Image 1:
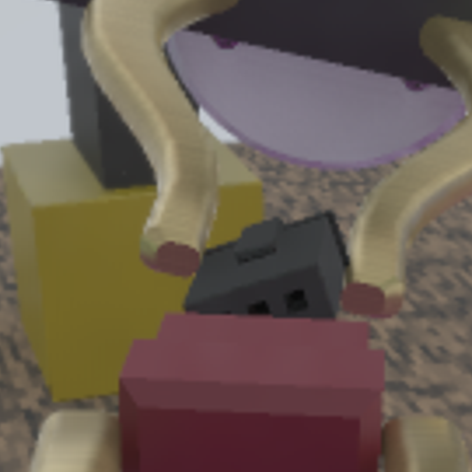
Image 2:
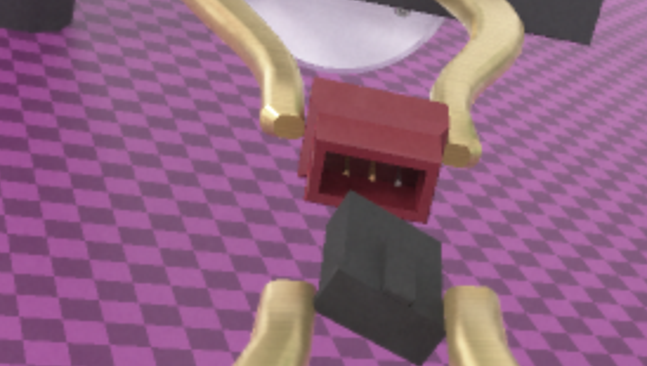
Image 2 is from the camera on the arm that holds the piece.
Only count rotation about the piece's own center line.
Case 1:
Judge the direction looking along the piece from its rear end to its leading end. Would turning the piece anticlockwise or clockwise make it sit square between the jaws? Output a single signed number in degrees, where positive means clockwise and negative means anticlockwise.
-30.5

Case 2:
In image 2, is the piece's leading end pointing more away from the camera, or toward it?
away

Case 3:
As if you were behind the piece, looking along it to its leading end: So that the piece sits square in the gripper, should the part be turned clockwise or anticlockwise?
anticlockwise

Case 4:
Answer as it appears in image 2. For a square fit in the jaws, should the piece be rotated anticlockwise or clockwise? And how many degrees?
30.5° anticlockwise

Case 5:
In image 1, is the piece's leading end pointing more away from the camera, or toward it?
toward

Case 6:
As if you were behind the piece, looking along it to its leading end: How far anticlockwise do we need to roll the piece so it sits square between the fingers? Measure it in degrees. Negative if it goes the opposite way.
30.5
